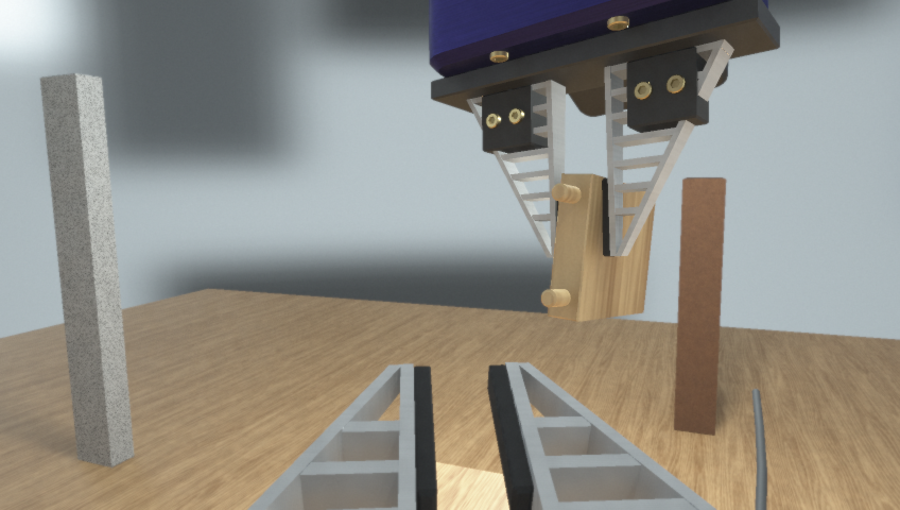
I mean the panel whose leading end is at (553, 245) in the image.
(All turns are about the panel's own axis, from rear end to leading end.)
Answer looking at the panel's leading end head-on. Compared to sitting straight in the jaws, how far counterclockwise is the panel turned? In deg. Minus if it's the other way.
-7
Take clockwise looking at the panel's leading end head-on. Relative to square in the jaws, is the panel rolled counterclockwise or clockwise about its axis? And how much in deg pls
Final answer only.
Clockwise, 7 degrees
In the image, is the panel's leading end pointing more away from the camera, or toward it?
Toward
